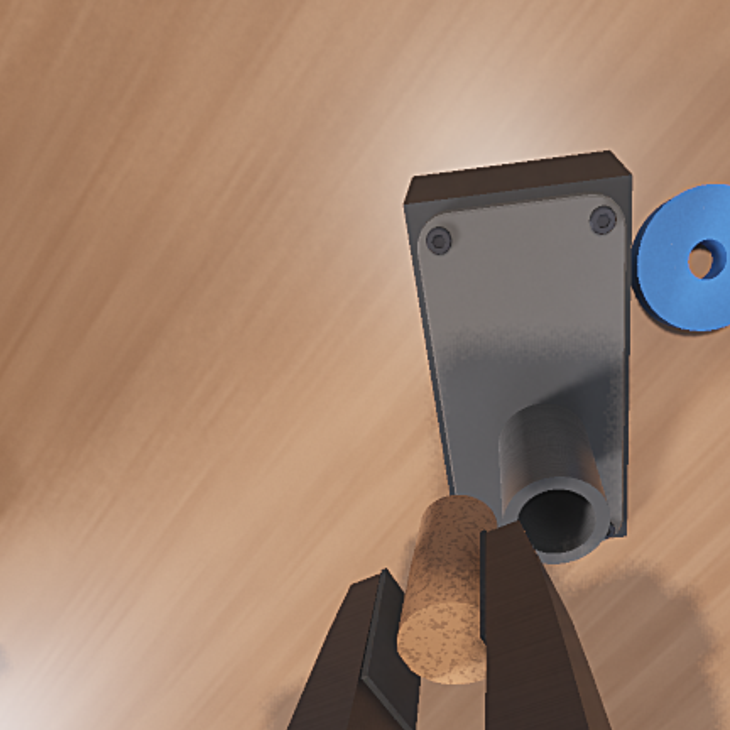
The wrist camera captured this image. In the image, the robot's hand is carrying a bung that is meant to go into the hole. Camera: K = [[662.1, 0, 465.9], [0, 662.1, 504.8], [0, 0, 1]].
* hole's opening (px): (556, 522)
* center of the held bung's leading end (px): (458, 527)
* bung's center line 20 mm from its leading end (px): (456, 590)
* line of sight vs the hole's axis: 36°
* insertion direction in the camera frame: [0.01, -0.56, 0.83]
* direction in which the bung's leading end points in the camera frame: [0.01, -0.56, 0.83]
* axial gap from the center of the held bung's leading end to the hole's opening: 12.6 mm
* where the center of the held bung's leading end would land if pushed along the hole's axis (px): (460, 494)

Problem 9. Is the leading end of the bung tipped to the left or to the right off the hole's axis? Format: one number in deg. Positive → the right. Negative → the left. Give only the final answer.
0

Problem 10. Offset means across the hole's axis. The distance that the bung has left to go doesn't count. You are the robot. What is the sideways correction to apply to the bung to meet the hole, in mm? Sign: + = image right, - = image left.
+21.3 mm

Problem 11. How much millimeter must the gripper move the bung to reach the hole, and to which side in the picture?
21.3 mm to the right

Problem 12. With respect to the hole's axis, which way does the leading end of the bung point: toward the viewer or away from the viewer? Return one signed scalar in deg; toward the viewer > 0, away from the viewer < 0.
0

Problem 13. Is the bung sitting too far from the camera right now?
No

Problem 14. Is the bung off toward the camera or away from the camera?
toward the camera
